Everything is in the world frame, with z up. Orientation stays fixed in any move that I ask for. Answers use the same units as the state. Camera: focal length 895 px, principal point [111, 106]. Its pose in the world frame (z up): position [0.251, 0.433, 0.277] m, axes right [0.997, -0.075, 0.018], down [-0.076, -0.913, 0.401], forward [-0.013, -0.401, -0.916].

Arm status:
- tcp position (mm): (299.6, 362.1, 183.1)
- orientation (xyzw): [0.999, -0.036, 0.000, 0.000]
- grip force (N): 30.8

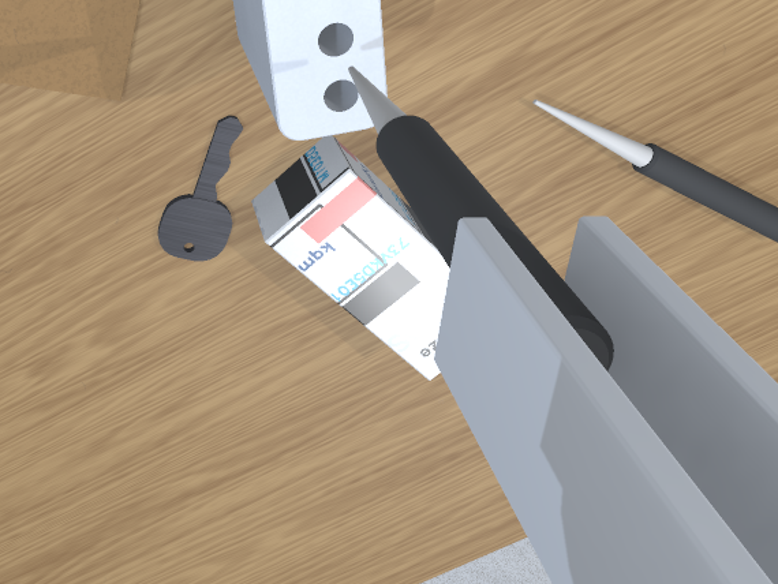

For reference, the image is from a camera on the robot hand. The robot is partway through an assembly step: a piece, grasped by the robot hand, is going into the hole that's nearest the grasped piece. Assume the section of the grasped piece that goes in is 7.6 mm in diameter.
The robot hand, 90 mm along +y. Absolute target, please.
(299.6, 452.1, 183.1)

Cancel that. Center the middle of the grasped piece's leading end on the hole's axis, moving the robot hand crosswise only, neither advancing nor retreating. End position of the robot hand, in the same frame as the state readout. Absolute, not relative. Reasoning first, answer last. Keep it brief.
Now at (299.6, 362.1, 183.1)
Move by (-0.8, 3.1, 0.0)
x: 299.6 - 0.8 = 298.8
y: 362.1 + 3.1 = 365.2
z: 183.1 + 0.0 = 183.1
=> (298.8, 365.2, 183.1)
